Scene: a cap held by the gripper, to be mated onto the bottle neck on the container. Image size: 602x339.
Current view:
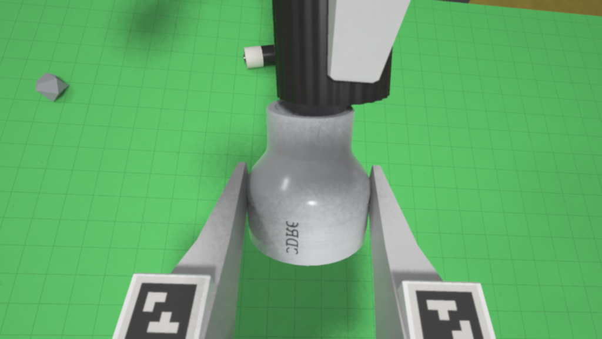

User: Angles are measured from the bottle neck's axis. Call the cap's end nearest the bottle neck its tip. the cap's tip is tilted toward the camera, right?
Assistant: yes
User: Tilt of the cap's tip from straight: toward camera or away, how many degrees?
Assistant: Toward, 1.6°
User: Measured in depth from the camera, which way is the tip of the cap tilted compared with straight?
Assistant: Toward the camera
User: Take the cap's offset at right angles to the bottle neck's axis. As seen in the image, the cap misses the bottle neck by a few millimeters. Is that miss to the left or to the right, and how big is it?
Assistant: To the right, 7 mm
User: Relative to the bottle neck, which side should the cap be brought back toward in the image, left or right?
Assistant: Left
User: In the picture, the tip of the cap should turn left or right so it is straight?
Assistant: left
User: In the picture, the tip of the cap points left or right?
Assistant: right
